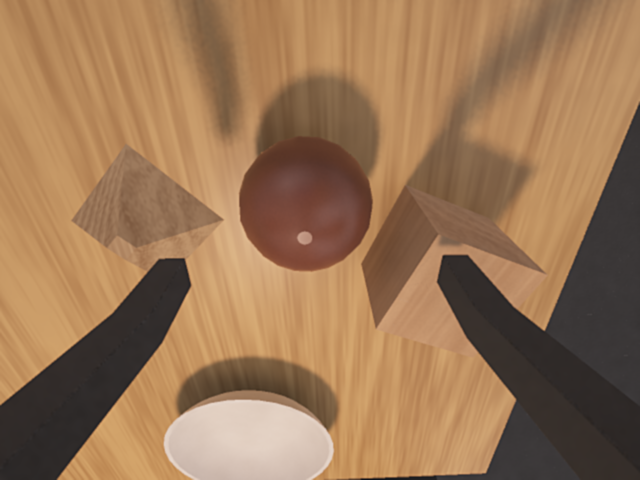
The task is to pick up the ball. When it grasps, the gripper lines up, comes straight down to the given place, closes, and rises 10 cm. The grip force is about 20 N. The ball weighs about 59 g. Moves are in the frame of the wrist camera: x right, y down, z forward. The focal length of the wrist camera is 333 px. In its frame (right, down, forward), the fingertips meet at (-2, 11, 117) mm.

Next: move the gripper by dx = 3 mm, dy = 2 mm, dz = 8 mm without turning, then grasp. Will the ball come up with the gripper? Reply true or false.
false

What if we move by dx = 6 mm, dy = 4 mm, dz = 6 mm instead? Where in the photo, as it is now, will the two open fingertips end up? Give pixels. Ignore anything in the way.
(211, 281) and (450, 278)

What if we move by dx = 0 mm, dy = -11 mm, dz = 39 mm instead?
(221, 240) and (409, 238)

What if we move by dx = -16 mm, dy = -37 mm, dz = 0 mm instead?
(143, 165) and (395, 163)

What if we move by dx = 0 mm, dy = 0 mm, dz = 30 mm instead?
(215, 265) and (415, 263)

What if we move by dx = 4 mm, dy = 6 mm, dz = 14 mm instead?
(213, 285) and (437, 282)

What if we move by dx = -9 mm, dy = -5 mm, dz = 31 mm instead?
(194, 253) and (393, 251)

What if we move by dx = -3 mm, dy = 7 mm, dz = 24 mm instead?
(204, 284) and (412, 281)
